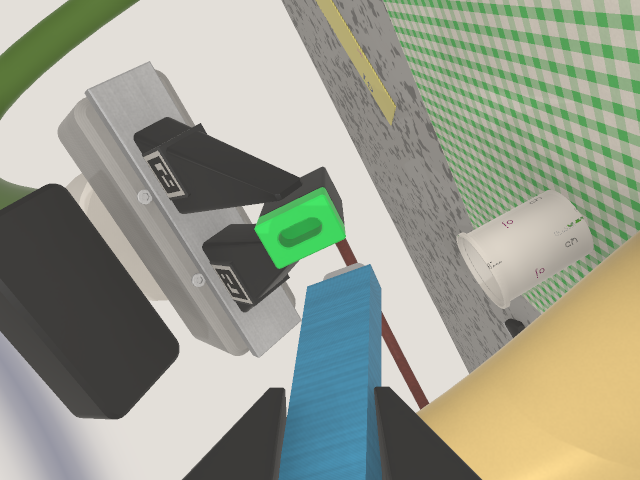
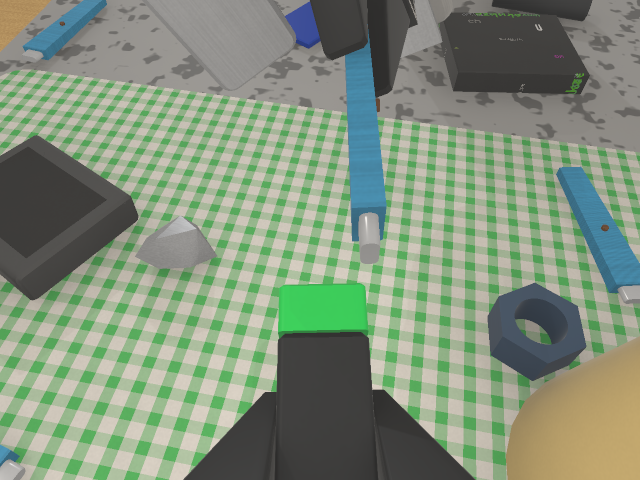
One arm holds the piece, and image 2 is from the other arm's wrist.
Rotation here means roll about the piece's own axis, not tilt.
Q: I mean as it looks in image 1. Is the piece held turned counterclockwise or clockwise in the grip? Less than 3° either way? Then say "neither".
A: Counterclockwise
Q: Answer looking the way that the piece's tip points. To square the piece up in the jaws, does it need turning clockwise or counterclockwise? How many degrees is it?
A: Clockwise, 22.9°
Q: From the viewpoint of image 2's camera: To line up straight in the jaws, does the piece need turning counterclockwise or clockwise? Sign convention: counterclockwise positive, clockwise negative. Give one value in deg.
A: +22.9
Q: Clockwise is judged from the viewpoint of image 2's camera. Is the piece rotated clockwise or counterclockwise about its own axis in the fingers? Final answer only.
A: Clockwise
